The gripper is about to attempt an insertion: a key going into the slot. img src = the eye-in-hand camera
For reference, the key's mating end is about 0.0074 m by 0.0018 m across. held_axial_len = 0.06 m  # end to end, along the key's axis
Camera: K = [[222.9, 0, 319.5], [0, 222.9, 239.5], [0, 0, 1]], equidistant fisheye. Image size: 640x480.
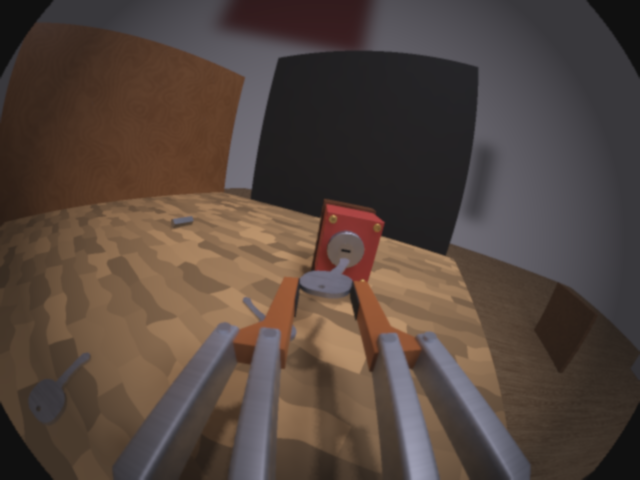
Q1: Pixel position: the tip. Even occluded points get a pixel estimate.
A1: (345,259)

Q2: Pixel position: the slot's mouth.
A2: (345,250)

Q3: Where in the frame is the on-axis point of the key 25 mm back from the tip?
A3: (336,270)

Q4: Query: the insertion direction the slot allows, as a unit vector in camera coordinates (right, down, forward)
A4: [0.01, -0.29, 0.96]

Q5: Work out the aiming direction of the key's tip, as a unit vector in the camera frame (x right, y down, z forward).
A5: [0.33, -0.19, 0.93]

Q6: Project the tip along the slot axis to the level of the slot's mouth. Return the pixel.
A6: (342,249)

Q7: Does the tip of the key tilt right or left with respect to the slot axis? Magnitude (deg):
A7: 16.3° right

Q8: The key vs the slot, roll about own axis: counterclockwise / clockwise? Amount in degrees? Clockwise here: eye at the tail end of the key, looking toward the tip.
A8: Can't tell exactly from this view: somewhere between 2.0° clockwise and 26.0° counterclockwise. A closer look or another angle would help.

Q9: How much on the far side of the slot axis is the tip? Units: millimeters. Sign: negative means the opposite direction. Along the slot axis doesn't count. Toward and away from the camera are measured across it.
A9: -2

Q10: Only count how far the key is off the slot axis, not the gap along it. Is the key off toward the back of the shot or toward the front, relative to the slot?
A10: Toward the front

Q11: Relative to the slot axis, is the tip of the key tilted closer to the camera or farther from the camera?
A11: farther

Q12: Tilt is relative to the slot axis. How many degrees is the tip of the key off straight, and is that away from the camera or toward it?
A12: 10.8°, away from the camera

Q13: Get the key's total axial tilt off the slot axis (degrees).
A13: 19.5
